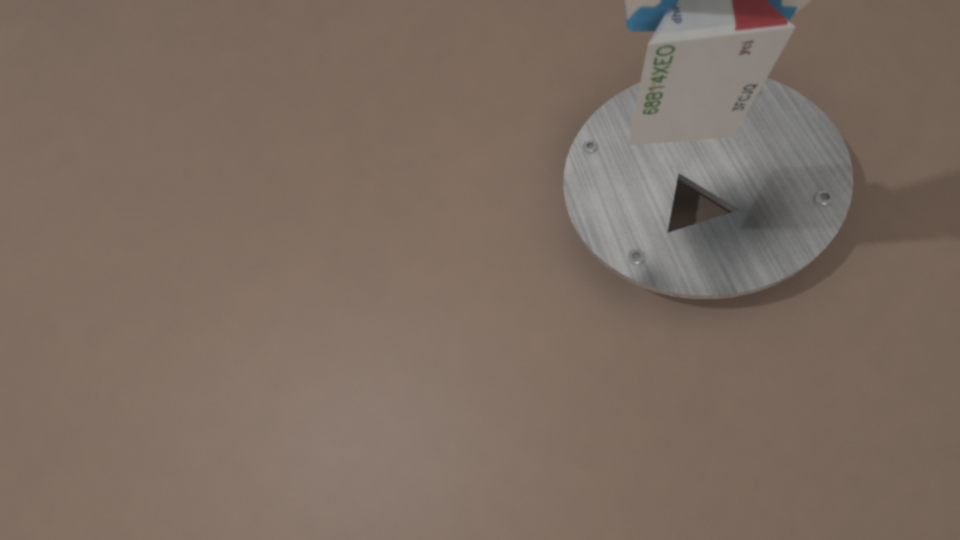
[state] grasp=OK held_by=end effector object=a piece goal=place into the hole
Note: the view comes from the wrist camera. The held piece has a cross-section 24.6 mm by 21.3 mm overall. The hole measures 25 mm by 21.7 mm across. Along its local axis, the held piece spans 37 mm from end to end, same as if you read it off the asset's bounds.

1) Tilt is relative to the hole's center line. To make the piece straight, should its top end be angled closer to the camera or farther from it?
It should be angled farther from the camera.
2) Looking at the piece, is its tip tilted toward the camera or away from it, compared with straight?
away
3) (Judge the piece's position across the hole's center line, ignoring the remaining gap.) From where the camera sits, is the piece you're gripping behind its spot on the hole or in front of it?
In front
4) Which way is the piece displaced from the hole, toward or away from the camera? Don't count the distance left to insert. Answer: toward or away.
toward
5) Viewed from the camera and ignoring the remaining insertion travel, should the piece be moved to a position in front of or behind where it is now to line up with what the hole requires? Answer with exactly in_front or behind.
behind
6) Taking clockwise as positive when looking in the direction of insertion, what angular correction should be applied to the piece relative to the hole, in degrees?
-15°
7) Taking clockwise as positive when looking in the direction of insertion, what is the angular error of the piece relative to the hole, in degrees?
15°
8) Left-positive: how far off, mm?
9.9 mm
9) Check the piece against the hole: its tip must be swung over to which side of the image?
Right
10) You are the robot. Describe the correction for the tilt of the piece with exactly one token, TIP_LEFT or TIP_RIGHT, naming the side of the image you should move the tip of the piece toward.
TIP_RIGHT
